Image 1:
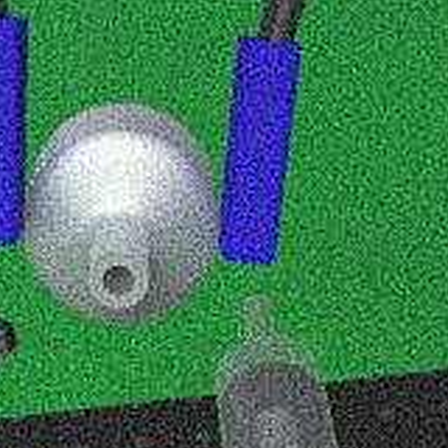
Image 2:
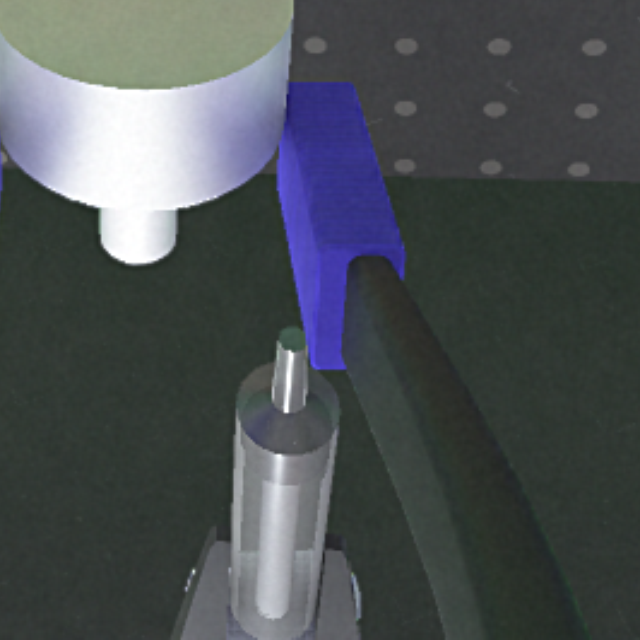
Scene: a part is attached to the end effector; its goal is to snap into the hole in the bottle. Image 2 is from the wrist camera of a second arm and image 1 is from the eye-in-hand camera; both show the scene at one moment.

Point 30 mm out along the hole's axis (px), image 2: x=136, y=369
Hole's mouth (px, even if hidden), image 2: x=138, y=235
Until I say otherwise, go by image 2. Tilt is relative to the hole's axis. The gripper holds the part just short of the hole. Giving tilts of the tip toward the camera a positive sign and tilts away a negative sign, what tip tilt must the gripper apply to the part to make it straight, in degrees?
-10°
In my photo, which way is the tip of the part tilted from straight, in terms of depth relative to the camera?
Toward the camera
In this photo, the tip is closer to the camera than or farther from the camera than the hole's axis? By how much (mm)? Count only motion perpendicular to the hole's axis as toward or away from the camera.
Closer, 2.4 mm
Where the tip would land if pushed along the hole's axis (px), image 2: x=300, y=258
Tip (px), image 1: x=255, y=304
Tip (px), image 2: x=293, y=339
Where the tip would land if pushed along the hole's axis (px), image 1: x=248, y=265
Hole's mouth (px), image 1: x=118, y=280
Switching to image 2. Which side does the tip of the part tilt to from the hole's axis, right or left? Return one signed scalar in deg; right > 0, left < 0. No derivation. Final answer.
-1
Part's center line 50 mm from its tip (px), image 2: x=281, y=493
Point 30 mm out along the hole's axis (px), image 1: x=114, y=352
